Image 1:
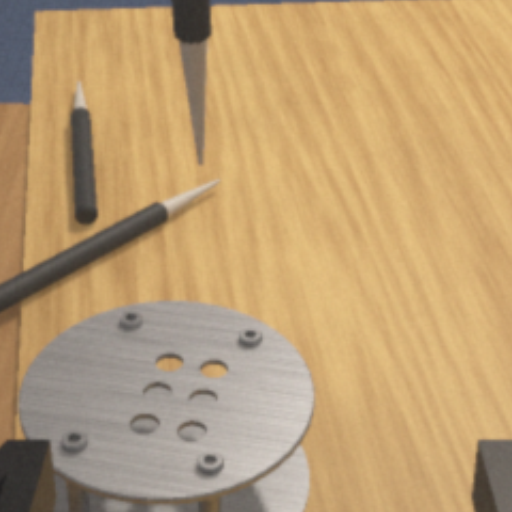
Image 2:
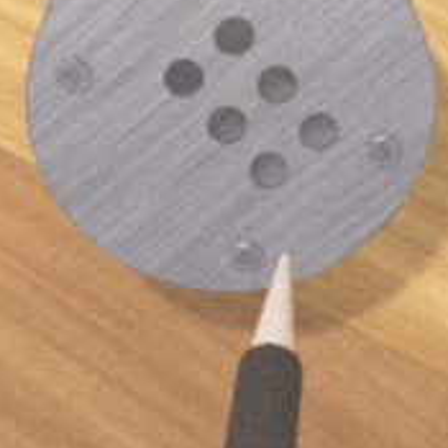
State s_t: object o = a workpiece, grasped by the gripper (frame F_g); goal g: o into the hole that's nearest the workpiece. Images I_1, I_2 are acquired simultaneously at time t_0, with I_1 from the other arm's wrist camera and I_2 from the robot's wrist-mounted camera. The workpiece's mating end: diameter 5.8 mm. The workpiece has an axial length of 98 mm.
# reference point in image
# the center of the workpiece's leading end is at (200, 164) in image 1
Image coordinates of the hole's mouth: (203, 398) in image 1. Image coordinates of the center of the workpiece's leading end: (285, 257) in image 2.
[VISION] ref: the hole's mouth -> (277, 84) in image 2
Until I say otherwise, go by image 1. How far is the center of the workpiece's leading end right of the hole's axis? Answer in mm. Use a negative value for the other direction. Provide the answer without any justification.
-1

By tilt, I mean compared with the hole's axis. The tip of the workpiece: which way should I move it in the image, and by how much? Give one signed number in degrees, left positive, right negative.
3°

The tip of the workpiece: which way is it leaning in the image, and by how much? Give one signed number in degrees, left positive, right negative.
-3°

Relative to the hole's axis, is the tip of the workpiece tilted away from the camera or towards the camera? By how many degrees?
4° towards

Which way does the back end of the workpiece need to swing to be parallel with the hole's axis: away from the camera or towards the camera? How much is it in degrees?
4° towards
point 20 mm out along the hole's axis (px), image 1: (203, 330)
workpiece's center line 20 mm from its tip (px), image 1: (195, 73)
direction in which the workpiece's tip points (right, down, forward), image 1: [0.03, 0.90, 0.44]
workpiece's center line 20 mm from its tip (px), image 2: (275, 335)
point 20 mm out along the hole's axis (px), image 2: (281, 131)
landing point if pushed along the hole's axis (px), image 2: (270, 84)
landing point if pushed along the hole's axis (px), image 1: (200, 396)
